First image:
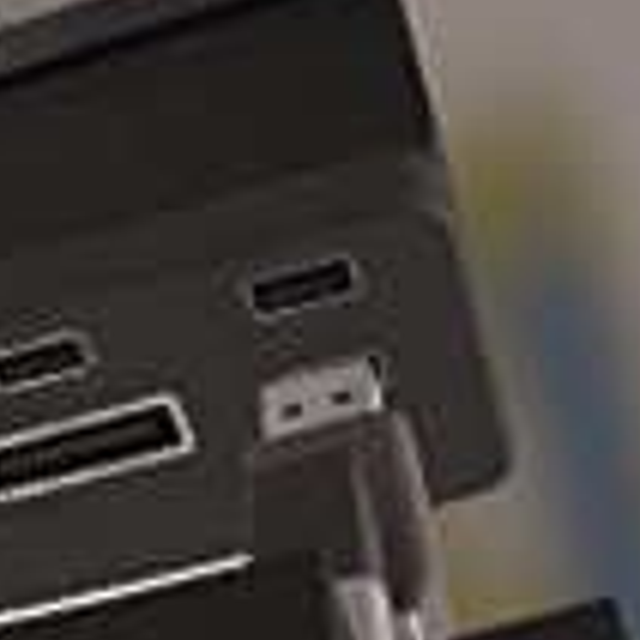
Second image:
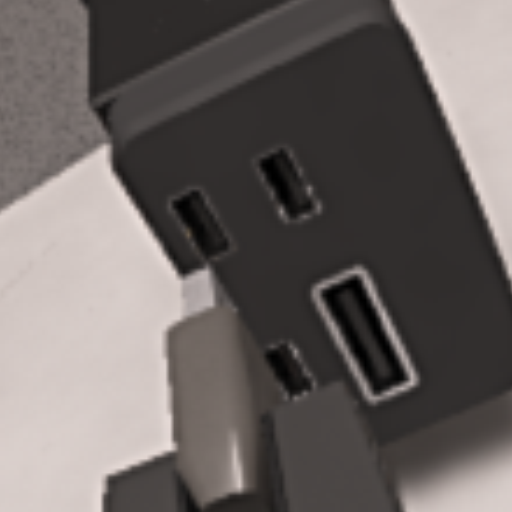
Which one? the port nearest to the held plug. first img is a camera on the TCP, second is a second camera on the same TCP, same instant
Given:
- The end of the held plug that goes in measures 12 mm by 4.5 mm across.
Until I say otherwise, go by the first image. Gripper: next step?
It's lined up and straight, so slide it straight in.
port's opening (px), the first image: (302, 287)
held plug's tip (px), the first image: (318, 388)
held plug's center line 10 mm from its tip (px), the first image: (327, 447)
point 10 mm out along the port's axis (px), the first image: (309, 335)
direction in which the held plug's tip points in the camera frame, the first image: [0.00, -0.58, 0.82]
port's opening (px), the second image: (201, 225)
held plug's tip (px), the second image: (213, 302)
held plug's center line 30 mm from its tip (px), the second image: (235, 454)
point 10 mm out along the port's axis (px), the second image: (207, 262)
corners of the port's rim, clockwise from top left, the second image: (169, 202), (197, 188), (232, 248), (205, 260)
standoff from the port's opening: 20 mm
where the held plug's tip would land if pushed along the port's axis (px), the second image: (201, 225)
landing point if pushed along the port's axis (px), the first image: (302, 286)
